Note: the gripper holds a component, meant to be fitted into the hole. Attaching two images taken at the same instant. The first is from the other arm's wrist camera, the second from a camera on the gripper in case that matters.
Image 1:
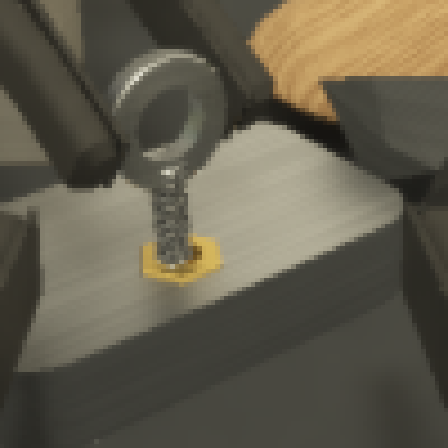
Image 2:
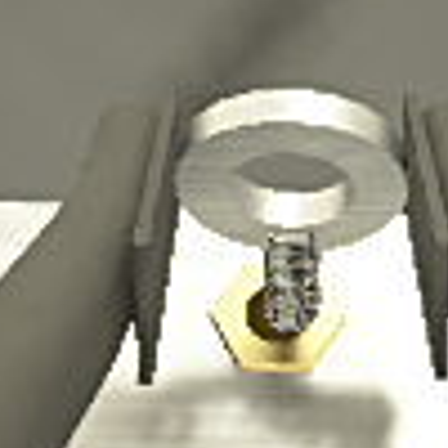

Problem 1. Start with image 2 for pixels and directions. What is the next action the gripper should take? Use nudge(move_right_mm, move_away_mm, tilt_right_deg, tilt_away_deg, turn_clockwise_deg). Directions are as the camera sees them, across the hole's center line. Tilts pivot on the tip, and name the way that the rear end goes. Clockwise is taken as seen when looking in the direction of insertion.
nudge(-1.6, -0.4, 0, 0, 0)
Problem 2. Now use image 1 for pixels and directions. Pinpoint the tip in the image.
[173, 257]
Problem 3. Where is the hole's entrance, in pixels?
[180, 253]
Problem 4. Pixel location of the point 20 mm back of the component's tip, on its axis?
[165, 145]
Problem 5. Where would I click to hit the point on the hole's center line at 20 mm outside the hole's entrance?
[172, 142]
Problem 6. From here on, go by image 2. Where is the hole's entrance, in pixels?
[277, 312]
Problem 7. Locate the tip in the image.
[293, 308]
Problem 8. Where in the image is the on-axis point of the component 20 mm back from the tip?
[292, 199]
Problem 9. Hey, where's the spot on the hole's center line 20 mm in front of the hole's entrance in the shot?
[276, 204]
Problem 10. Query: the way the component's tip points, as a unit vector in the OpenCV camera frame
[0.00, 0.63, 0.78]
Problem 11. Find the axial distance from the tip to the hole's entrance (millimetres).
0 mm
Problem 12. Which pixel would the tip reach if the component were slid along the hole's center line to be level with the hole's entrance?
[293, 309]
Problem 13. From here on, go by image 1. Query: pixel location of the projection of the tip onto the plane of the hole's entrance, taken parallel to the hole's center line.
[173, 258]
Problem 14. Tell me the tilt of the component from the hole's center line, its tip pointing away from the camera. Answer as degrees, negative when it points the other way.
-0.2
